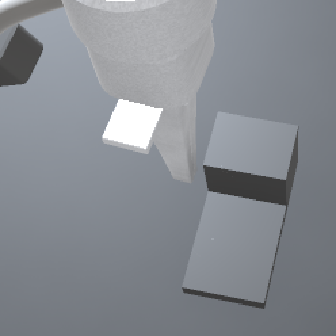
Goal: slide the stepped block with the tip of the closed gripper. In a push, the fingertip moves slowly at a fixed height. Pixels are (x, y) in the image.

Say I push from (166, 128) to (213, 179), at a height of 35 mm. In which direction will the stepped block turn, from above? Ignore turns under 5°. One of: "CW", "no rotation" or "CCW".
CCW
